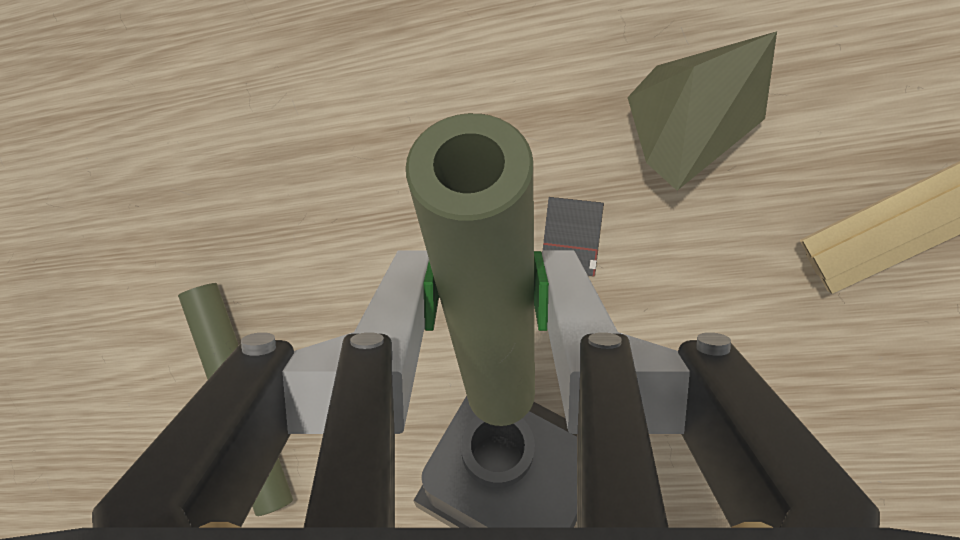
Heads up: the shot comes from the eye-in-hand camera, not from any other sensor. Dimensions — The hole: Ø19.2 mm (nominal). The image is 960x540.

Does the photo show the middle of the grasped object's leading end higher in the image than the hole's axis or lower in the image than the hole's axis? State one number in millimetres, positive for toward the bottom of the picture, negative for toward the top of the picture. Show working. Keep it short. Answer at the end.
Leading end at [501, 392], hole at [497, 444]
Gap along the axis ≈ 64.1 mm
Pushed straight in, it lands at [497, 448]
Its miss has a component of 3.1 px toward the bottom of the picture
Scale that way ≈ 2.8 px/mm
Offset = 3.1 / 2.8 = 1.1 mm
Answer: +1.1

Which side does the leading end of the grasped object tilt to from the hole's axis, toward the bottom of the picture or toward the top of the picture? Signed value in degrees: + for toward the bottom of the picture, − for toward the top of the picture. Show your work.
Leading end at [501, 392]
50 mm back along its center line: [491, 325]
If it were straight, that would be at [504, 323]
The difference has a component of 2.3 px toward the bottom of the picture
At about 4.15 px/mm, that's 2.3 / 4.15 = 0.6 mm
Its rear end leans asin(0.6 / 50) = 1° that way, so its leading end points toward the top of the picture
Answer: -1

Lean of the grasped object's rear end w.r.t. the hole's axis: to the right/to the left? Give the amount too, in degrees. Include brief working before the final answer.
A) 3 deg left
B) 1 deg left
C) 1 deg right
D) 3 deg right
Leading end at [501, 392]
50 mm back along its center line: [491, 325]
If it were straight, that would be at [504, 323]
The difference has a component of 13.3 px to the left
At about 4.49 px/mm, that's 13.3 / 4.49 = 3.0 mm
Its rear end leans asin(3.0 / 50) = 3° that way, so its leading end points to the right
Answer: A
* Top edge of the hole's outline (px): [497, 418]
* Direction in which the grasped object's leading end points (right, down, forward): [0.06, 0.44, 0.90]
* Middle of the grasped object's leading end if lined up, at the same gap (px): [500, 388]
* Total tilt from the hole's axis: 3 deg
